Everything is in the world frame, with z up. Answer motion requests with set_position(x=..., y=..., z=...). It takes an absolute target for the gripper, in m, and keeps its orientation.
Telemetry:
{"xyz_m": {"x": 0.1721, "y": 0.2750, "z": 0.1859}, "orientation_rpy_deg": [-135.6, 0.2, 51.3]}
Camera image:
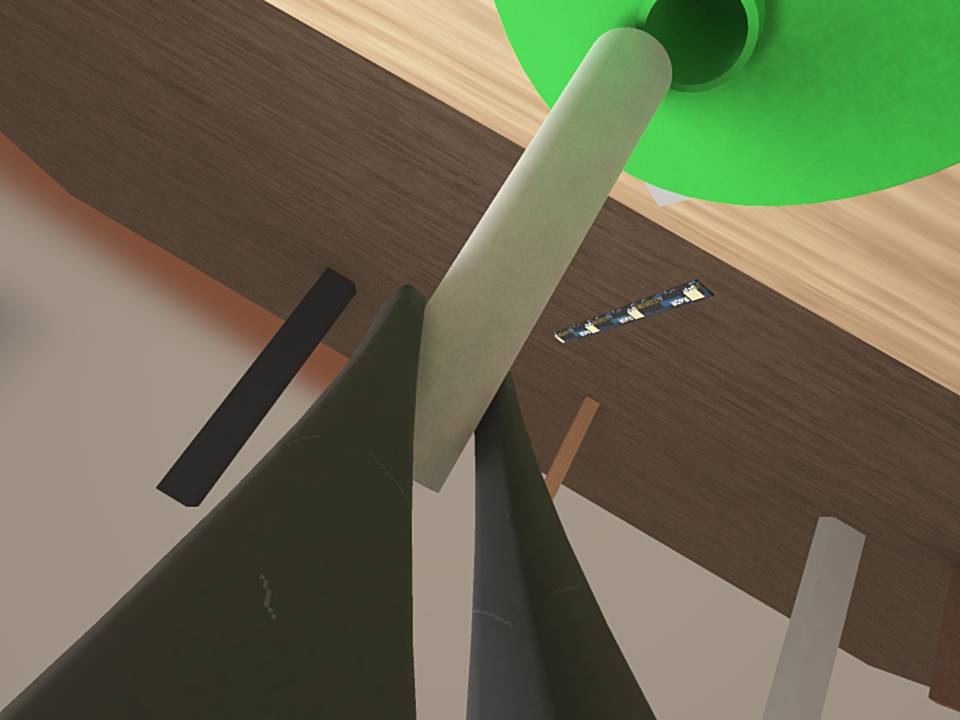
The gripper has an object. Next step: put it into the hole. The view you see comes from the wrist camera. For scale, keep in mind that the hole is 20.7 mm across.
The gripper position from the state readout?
{"x": 0.1721, "y": 0.2750, "z": 0.1859}
